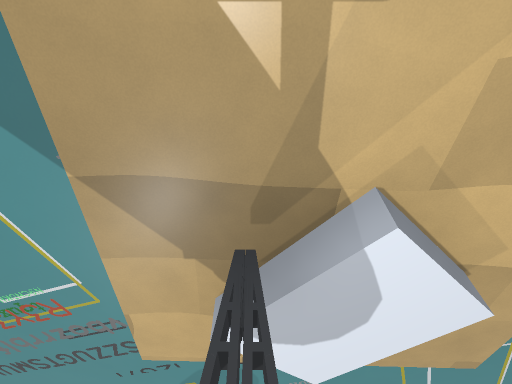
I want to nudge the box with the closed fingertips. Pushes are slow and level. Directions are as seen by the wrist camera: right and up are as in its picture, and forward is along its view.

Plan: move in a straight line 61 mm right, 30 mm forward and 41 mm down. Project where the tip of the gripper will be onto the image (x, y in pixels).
[353, 316]

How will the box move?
It slides along with almost no turn.
